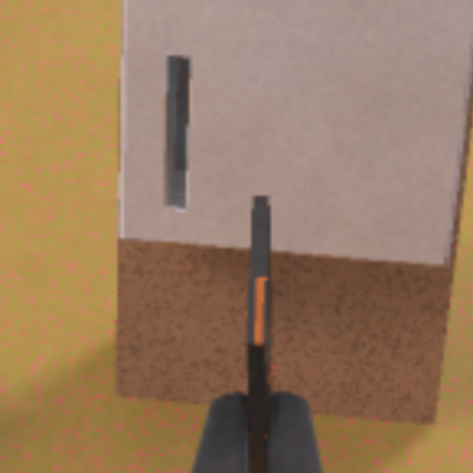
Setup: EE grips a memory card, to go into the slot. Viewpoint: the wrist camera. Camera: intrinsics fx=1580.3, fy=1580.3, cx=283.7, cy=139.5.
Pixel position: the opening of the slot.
(176, 134)
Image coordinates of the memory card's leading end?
(263, 277)
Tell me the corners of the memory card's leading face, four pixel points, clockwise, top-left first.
(252, 194), (269, 194), (273, 356), (256, 357)
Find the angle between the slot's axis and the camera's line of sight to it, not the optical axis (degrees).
27
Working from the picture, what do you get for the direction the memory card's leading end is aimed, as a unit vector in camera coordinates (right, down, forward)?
[0.00, -0.45, 0.89]
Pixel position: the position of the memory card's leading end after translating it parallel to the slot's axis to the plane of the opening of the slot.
(284, 138)
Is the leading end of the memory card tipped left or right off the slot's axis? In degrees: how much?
4° left
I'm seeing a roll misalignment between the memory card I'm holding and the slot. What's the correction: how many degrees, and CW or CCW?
4° CW
